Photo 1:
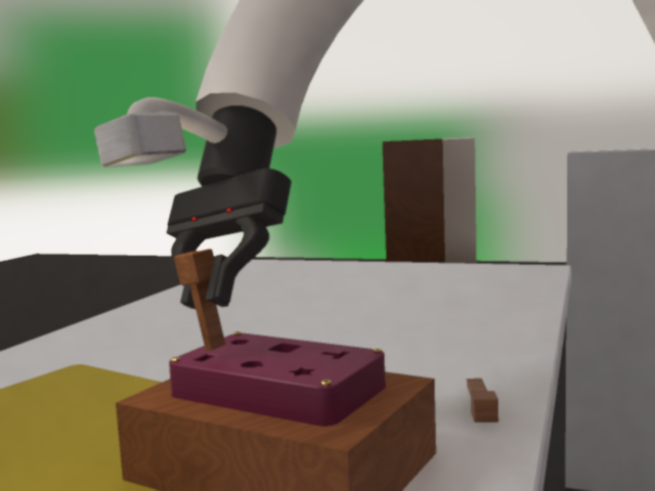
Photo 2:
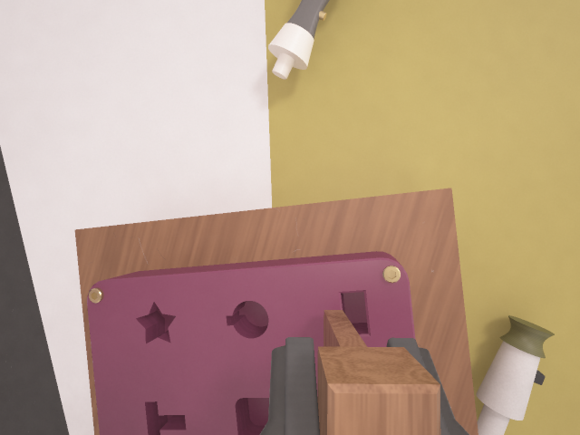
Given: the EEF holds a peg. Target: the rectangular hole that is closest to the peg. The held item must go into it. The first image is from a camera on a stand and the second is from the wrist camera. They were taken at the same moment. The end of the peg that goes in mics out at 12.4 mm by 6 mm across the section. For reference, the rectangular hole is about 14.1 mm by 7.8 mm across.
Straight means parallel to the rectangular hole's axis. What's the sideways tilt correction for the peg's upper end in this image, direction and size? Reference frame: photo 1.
Right, 9°
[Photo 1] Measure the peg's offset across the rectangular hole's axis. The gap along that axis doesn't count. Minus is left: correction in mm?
-7.2 mm
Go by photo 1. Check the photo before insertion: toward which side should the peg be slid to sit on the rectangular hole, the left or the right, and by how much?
The left, 7.2 mm
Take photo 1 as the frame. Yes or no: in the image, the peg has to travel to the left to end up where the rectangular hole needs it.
Yes
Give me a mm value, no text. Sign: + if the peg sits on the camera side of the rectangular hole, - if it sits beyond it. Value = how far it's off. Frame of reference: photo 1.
2.5
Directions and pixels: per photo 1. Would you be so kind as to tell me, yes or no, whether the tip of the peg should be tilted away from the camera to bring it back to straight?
Yes
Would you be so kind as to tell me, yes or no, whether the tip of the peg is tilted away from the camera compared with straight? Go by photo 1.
No
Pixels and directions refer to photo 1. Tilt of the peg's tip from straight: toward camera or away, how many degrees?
Toward, 7°
